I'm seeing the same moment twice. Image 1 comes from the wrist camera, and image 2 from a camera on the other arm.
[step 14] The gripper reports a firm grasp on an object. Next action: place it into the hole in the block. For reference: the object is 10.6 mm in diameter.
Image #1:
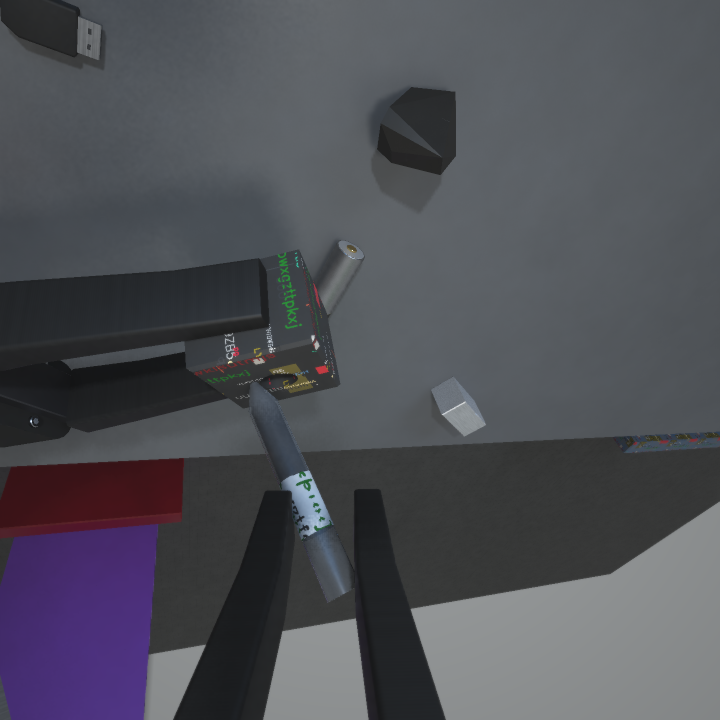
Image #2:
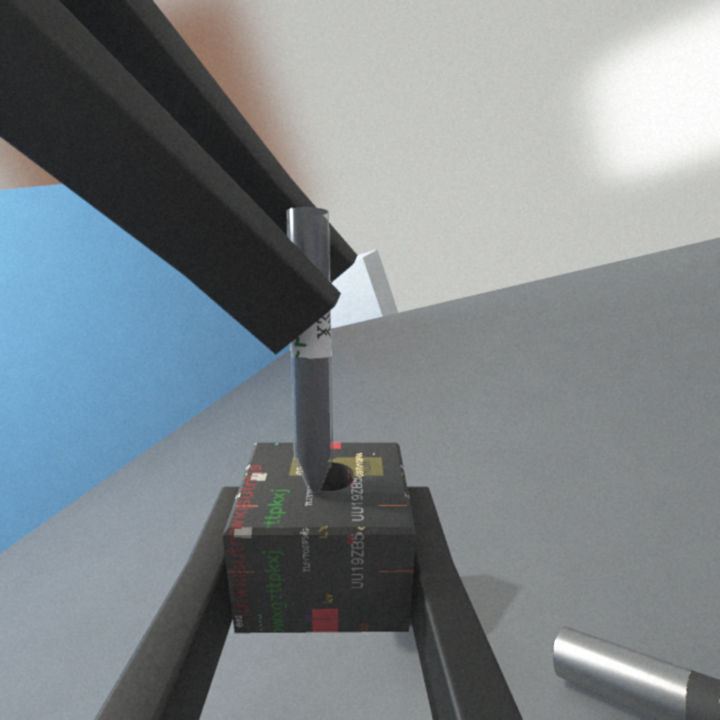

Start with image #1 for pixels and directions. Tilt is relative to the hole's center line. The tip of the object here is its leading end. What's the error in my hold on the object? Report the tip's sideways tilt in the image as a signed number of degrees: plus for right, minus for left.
-15°
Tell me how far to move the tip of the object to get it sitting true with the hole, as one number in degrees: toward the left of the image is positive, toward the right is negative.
-15°
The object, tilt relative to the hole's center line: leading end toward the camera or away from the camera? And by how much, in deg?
5° away
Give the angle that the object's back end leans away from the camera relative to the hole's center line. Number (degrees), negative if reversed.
-5
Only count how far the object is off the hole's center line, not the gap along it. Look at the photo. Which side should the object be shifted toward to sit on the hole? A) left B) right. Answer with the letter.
B
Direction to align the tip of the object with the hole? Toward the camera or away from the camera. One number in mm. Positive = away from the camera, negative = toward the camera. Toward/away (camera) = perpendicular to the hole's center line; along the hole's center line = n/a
1.7
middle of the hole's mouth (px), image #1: (278, 380)
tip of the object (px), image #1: (253, 383)
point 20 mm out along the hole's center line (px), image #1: (286, 434)
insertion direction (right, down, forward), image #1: [-0.19, -0.91, 0.37]
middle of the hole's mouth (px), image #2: (330, 475)
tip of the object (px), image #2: (314, 492)
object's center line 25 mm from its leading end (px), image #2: (312, 401)
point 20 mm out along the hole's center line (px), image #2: (329, 414)
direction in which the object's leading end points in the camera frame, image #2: [0.01, 0.99, 0.10]
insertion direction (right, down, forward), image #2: [-0.01, 0.93, 0.37]
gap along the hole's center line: 0.5 mm
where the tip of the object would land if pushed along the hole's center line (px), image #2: (314, 493)
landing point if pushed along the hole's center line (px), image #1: (253, 382)
